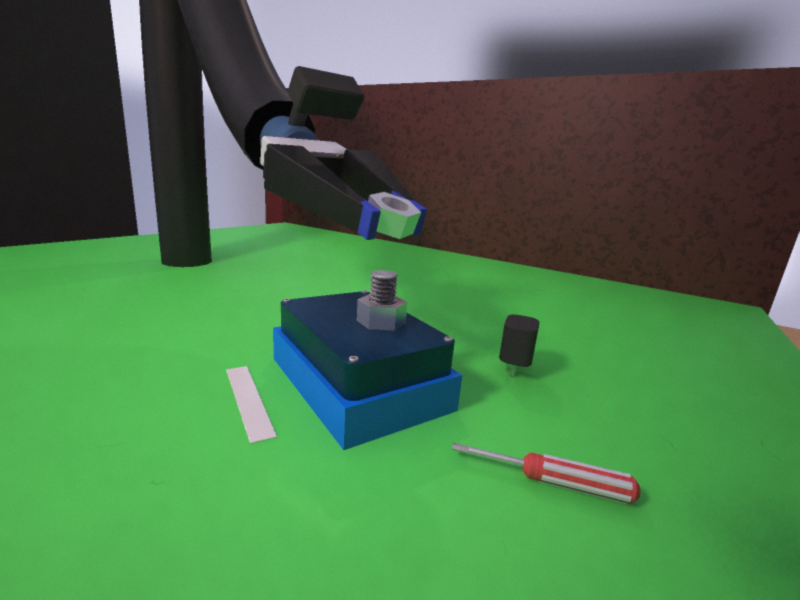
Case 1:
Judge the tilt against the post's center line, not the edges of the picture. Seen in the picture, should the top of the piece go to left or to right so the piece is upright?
left
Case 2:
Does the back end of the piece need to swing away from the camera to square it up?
Yes
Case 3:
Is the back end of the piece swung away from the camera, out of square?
No
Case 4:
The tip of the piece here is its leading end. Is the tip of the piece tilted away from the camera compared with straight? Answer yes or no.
yes
